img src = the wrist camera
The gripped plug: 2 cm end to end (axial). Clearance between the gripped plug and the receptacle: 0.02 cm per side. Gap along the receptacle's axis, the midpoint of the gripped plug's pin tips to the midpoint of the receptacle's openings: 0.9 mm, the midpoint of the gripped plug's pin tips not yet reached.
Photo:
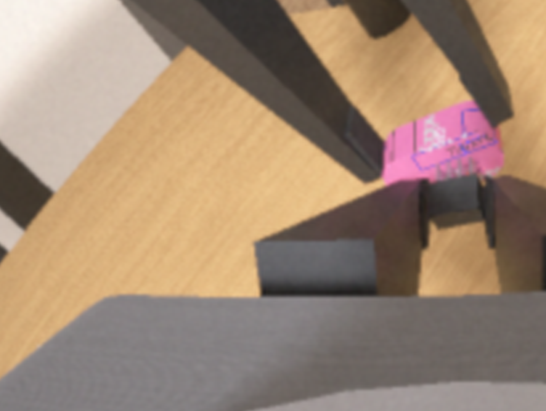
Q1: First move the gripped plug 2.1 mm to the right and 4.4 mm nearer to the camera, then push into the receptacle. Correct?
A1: No. That move goes the wrong way. Tilt the gripped plug's rear end 11° nearer to the camera, pivoting on its tip. Turn it 6° anticlockwise, as seen from its rear end. Move the gripped plug 2.1 mm to the right and 4.4 mm further from the camera. Then guide it straight in.
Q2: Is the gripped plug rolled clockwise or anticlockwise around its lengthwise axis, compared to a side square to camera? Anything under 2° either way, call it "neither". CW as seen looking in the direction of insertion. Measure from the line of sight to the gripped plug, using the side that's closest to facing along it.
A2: Anticlockwise
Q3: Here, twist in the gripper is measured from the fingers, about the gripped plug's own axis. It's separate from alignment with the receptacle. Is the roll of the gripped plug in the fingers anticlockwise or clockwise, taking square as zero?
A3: Anticlockwise
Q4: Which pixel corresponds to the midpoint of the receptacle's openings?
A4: (463, 171)
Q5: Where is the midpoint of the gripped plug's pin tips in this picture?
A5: (455, 164)
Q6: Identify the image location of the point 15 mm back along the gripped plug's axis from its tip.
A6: (456, 204)
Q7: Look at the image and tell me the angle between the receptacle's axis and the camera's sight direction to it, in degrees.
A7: 43°
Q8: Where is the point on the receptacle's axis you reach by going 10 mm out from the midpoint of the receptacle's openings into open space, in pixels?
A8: (464, 194)
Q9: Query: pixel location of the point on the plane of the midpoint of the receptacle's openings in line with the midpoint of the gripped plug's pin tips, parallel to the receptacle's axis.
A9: (455, 161)
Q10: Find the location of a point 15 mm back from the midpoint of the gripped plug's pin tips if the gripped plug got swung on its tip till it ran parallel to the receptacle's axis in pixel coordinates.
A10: (457, 198)
